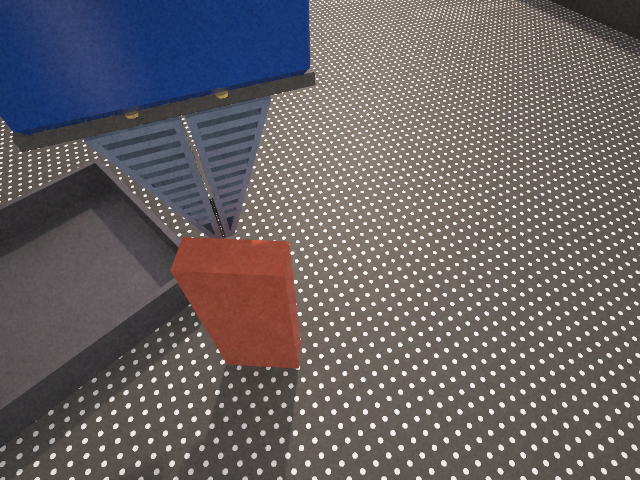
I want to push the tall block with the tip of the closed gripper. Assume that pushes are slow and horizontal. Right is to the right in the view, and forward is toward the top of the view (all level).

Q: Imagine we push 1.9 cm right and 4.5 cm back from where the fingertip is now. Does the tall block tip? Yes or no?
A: Yes
